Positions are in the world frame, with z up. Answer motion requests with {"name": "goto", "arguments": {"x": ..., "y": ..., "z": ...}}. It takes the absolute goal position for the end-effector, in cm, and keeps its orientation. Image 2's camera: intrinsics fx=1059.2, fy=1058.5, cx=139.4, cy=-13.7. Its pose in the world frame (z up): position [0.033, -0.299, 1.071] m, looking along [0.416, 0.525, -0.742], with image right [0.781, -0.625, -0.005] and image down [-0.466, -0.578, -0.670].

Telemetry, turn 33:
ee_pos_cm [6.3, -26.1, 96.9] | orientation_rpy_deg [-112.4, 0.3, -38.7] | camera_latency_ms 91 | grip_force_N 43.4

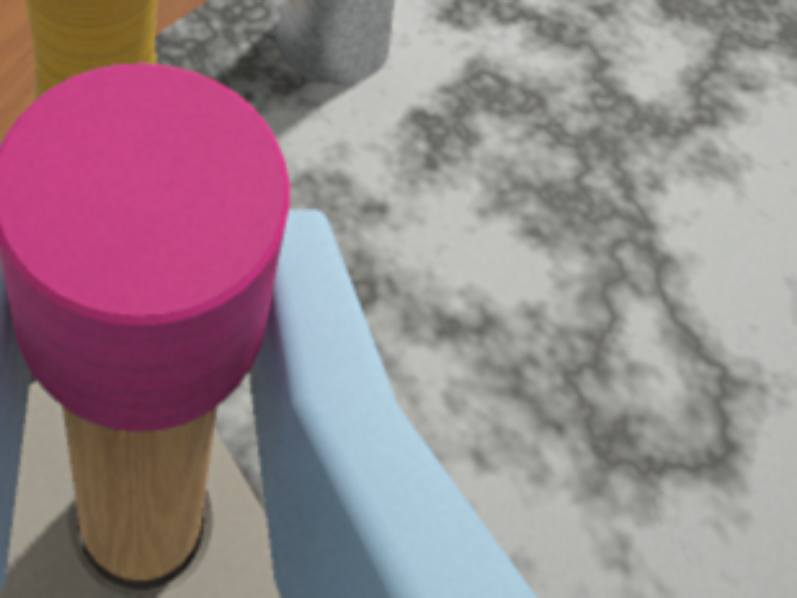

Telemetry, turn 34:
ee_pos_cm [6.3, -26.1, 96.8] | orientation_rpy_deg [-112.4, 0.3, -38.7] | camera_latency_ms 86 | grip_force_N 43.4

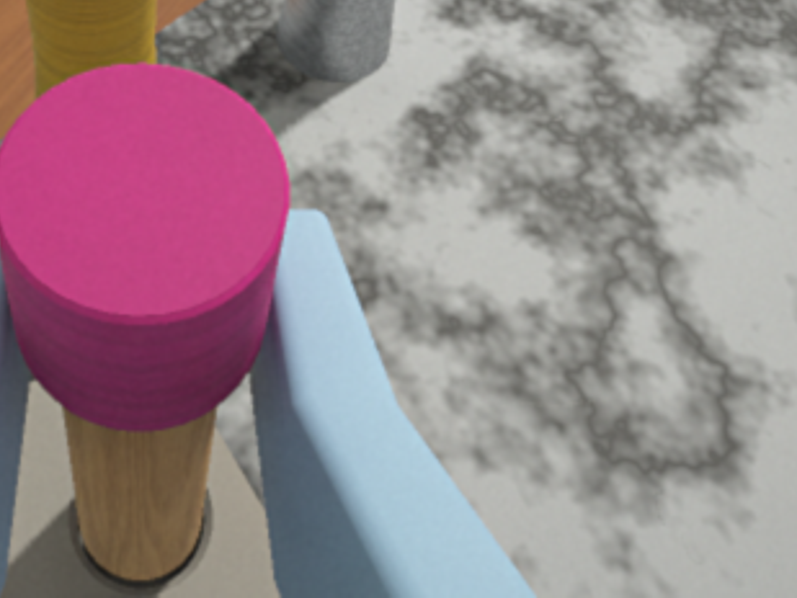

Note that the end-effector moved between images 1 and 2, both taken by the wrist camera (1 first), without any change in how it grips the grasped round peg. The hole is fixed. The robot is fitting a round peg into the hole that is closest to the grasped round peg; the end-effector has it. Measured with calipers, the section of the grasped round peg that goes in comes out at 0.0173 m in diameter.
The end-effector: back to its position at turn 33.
{"name": "goto", "arguments": {"x": 6.3, "y": -26.1, "z": 96.9}}
